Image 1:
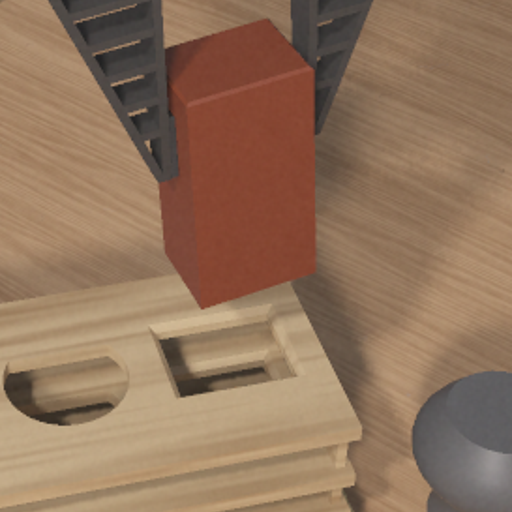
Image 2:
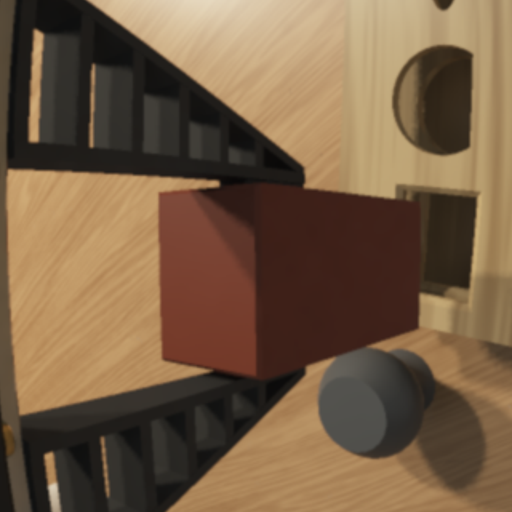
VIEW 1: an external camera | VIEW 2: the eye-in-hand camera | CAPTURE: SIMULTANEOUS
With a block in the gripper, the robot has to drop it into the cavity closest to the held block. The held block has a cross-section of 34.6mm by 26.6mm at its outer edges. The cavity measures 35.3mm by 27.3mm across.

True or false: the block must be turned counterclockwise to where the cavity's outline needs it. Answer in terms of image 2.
False
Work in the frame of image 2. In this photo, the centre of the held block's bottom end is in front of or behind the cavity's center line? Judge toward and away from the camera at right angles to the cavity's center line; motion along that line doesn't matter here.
Behind
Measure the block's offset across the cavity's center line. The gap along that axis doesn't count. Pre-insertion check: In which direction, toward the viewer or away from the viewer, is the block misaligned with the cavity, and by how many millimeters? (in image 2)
Away from the viewer, 2.0 mm
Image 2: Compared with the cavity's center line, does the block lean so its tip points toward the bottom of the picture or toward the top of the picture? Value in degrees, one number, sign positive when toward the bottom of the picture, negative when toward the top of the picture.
+4
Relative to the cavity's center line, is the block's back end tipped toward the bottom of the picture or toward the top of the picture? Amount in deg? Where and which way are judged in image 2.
Up, 4 degrees
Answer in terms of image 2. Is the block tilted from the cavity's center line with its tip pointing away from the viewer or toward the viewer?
Away
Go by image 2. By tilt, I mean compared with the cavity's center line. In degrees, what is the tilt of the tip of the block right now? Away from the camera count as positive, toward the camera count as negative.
+3°
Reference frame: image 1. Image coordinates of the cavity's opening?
[225, 349]
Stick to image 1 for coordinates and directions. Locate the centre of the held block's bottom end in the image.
[239, 264]
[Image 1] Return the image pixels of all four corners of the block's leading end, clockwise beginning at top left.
[168, 255], [273, 221], [312, 273], [203, 309]
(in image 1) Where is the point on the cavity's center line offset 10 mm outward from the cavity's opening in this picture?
[227, 325]
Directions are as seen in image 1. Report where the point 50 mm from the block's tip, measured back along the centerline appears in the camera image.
[231, 122]
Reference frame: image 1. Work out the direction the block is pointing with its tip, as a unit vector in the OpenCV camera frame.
[0.11, 0.77, 0.63]
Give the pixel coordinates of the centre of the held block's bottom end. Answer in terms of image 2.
[378, 264]
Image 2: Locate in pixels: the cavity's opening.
[433, 246]
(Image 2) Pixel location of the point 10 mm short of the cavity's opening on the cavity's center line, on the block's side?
[420, 249]
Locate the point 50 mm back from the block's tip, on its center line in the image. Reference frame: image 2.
[269, 274]
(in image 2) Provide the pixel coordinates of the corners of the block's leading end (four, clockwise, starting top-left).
[340, 207], [418, 205], [417, 325], [340, 318]
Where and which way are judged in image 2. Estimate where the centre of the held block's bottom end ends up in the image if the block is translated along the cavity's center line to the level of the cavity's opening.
[429, 251]
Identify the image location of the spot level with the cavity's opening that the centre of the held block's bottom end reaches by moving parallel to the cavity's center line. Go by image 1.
[233, 351]
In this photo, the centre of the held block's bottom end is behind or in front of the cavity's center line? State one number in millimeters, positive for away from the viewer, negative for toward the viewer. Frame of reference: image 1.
-0.6
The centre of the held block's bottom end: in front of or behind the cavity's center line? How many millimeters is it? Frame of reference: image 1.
In front, 0.6 mm
